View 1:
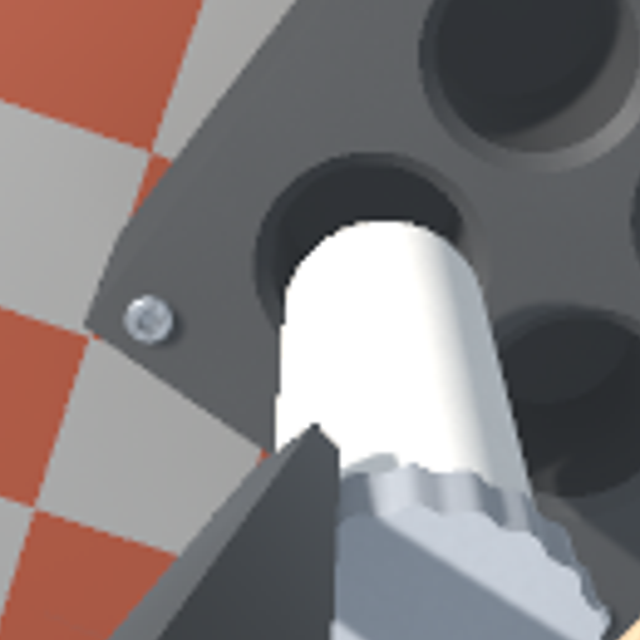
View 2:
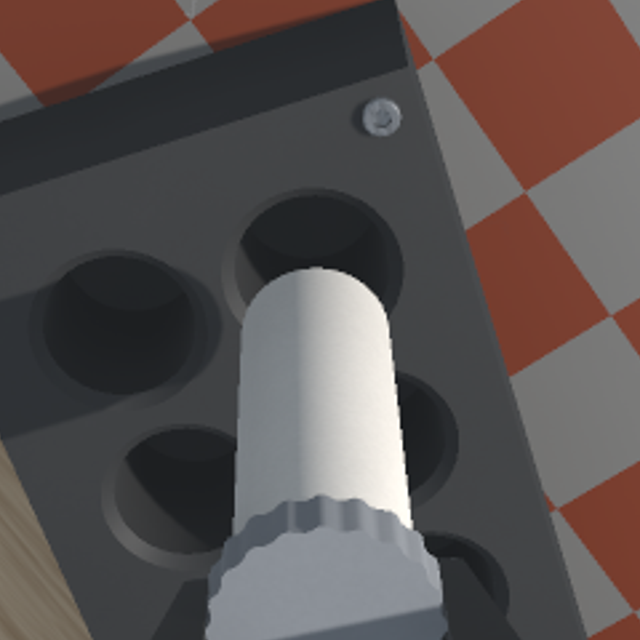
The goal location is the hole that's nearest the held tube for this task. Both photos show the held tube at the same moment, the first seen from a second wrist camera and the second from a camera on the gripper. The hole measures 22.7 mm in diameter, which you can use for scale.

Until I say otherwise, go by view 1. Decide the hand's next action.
Move the held tube 0.9 mm to the left. Then guide it straight in.
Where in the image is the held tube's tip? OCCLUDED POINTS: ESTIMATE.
[384, 313]
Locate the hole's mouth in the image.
[371, 266]
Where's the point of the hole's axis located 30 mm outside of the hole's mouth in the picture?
[379, 362]
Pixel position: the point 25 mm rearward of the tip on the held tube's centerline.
[392, 407]
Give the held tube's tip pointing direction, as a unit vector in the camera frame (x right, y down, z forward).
[-0.05, -0.28, 0.96]
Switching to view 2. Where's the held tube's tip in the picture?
[315, 332]
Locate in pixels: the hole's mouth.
[312, 273]
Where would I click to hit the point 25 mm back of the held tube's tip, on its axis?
[318, 419]
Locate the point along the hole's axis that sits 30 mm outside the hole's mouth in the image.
[316, 367]
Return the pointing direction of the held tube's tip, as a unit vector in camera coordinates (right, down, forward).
[0.00, -0.49, 0.87]
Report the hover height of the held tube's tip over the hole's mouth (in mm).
17.5
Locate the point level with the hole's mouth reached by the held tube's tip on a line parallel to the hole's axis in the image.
[312, 280]
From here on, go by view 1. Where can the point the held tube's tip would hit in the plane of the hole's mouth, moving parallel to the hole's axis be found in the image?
[379, 261]
